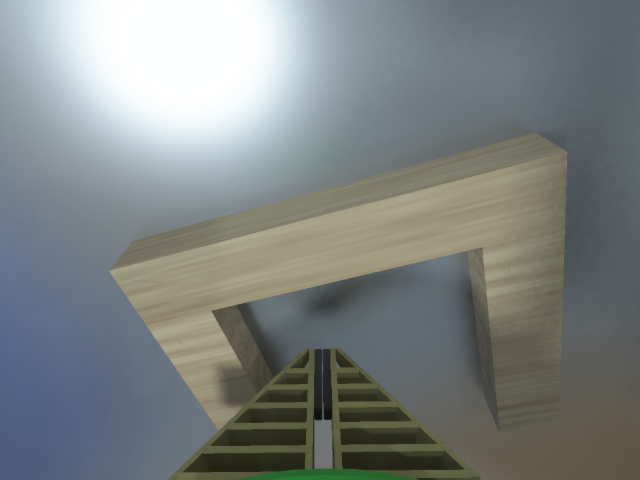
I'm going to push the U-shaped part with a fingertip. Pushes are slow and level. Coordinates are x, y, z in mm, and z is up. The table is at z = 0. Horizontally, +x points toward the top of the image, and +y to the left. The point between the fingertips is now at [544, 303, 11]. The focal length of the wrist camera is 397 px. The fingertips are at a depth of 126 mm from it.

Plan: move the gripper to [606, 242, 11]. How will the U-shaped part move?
It slides along with almost no turn.

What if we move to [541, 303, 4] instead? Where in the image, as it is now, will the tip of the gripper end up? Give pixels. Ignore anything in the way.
[322, 343]
